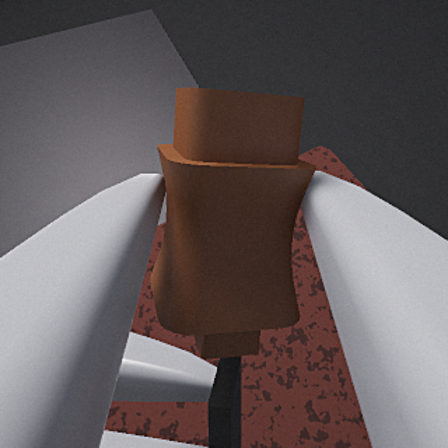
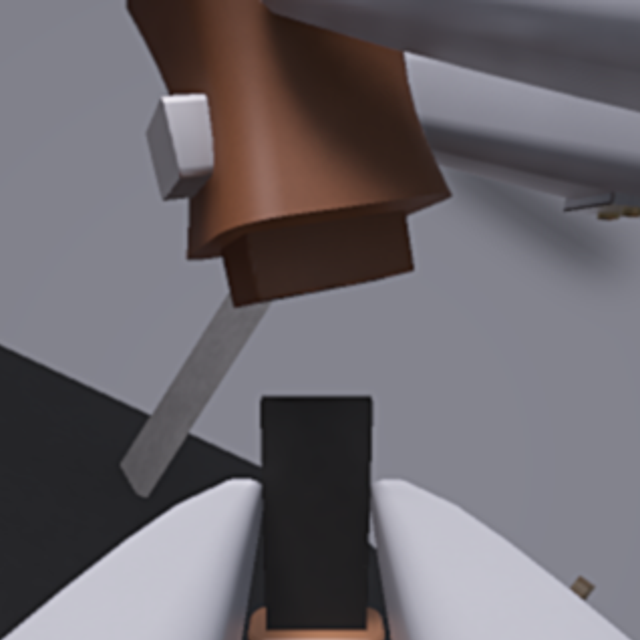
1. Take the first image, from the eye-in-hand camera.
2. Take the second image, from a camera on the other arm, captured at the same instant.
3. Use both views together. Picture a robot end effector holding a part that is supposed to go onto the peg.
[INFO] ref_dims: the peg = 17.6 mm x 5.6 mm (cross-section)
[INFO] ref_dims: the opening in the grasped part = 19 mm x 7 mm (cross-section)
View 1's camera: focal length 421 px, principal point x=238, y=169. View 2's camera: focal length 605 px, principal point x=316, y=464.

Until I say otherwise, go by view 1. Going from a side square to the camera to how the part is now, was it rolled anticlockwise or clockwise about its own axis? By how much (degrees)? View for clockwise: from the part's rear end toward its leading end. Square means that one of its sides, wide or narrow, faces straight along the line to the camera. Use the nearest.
16° anticlockwise
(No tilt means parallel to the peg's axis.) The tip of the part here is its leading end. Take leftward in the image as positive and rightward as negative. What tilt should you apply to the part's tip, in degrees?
-5°
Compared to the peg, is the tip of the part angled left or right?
Left.
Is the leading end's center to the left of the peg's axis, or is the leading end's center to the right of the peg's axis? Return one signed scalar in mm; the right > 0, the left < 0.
-2
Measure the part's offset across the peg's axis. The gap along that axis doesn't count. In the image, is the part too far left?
Yes
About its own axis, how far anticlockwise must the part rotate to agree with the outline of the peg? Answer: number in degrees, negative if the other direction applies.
-25
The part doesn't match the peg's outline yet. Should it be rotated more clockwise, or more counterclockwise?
It should be rotated more clockwise.
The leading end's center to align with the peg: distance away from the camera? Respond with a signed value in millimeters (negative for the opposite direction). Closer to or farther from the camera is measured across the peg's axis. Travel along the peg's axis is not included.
1
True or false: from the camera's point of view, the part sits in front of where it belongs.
True
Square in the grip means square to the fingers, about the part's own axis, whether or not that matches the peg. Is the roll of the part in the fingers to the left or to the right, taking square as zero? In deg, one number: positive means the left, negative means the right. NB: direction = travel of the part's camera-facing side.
-15
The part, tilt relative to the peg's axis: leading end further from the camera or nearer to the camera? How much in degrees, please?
10° nearer
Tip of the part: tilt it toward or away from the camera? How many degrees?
Away, 10°
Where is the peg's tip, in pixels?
x=225, y=377
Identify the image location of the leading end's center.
x=217, y=327
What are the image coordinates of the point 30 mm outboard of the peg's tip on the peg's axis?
x=224, y=277
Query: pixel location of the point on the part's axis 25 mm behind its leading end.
x=225, y=227
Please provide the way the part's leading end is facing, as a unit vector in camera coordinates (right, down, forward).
[-0.08, 0.98, 0.16]
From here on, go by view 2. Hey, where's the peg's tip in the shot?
x=316, y=398
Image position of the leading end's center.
x=323, y=290
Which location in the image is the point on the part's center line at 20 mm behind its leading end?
x=295, y=144
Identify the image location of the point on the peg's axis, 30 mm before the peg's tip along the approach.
x=316, y=192
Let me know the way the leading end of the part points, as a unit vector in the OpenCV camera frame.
[0.19, 0.95, 0.24]
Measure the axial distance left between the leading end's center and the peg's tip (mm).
17
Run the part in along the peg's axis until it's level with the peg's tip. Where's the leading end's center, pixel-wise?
x=322, y=400
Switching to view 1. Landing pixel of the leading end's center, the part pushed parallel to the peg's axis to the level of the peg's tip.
x=218, y=380
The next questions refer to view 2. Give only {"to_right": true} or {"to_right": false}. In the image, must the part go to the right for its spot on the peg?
{"to_right": false}
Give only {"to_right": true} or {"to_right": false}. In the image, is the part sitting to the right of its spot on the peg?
{"to_right": true}
